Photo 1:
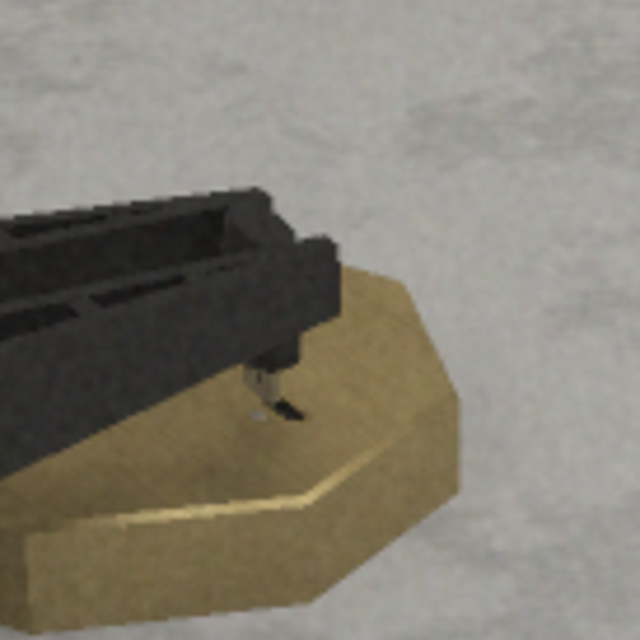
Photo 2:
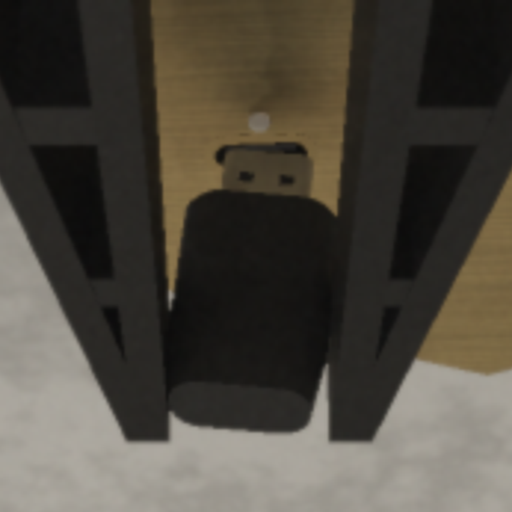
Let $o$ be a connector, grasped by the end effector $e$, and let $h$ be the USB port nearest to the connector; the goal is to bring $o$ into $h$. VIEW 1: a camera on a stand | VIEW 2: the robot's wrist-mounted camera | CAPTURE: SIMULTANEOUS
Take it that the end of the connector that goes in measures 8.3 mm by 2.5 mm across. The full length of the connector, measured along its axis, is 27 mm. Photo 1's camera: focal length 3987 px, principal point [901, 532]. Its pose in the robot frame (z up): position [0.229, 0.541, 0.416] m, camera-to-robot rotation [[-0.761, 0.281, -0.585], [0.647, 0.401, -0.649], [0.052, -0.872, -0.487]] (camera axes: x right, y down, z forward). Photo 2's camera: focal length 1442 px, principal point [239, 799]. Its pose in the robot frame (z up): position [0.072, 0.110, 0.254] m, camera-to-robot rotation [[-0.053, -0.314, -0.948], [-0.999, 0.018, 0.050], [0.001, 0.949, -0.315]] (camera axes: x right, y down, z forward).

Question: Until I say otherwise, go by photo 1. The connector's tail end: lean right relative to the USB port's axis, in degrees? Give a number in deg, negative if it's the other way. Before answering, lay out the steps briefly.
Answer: Tip at [261, 390]
20 mm back along its center line: [260, 268]
If it were straight, that would be at [257, 261]
The difference has a component of 3.3 px right
At about 7.37 px/mm, that's 3.3 / 7.37 = 0.4 mm
Its tail end leans asin(0.4 / 20) = 1° that way, so its tip points left
Answer: 1
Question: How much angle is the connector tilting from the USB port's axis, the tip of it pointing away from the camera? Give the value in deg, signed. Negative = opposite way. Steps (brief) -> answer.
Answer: Tip at [261, 390]
20 mm back along its center line: [260, 268]
If it were straight, that would be at [257, 261]
The difference has a component of 6.6 px towards the camera
At about 3.13 px/mm, that's 6.6 / 3.13 = 2.1 mm
Its tail end leans asin(2.1 / 20) = 6° that way, so its tip points away from the camera
Answer: 6
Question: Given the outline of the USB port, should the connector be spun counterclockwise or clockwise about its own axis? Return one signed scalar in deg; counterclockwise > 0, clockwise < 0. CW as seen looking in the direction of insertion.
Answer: 3
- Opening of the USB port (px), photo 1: [283, 408]
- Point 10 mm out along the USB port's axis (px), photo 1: [281, 345]
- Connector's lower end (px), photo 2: [269, 160]
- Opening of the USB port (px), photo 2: [261, 154]
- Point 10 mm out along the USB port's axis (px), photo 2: [261, 242]
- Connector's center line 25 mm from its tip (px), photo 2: [242, 387]
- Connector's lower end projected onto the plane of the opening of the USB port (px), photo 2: [269, 130]
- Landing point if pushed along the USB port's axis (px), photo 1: [261, 412]
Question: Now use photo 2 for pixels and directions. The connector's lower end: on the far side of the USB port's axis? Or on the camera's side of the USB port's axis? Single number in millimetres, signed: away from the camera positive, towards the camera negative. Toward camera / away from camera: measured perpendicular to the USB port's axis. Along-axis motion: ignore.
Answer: -3.0
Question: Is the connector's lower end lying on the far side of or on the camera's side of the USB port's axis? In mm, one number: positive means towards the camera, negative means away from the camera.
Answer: 3.0
